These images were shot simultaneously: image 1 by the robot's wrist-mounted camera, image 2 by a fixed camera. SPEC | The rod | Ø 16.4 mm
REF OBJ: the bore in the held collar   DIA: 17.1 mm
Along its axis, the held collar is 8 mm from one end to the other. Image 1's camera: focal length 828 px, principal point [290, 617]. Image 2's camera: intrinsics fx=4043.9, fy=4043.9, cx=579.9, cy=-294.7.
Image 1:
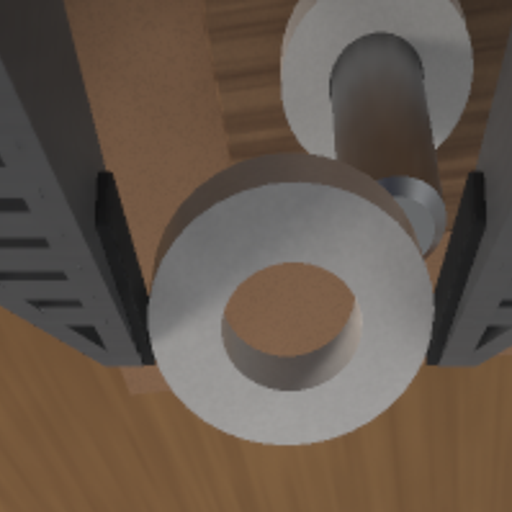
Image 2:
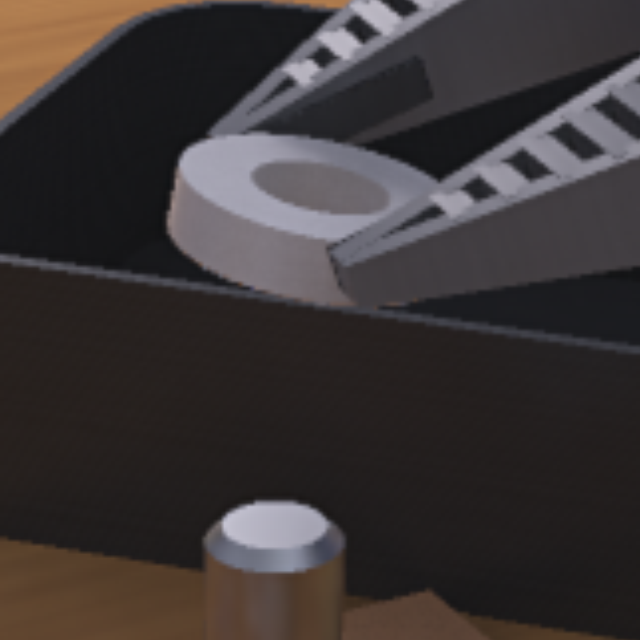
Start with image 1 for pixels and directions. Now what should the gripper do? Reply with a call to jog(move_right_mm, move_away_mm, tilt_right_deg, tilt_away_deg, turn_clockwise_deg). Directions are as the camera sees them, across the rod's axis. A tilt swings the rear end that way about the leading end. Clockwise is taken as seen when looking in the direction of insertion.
jog(15.2, 11.9, -4, 9, 0)
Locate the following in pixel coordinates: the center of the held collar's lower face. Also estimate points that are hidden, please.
[288, 296]
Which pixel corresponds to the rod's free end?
[394, 234]
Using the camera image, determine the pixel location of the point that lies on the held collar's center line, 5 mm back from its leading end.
[290, 317]
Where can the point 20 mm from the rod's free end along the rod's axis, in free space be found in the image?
[404, 323]
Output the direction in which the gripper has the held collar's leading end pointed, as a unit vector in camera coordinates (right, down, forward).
[-0.05, -0.76, 0.64]
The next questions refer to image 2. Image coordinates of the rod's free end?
[274, 525]
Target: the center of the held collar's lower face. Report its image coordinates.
[308, 249]
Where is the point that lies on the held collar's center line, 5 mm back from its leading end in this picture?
[316, 211]
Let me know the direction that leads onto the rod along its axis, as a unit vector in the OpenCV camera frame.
[-0.03, 0.97, 0.25]
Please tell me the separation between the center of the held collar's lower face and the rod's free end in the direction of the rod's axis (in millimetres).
26.9 mm
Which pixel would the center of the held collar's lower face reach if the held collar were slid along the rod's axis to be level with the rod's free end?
[305, 455]
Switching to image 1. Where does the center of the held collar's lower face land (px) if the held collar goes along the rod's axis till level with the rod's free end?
[286, 172]
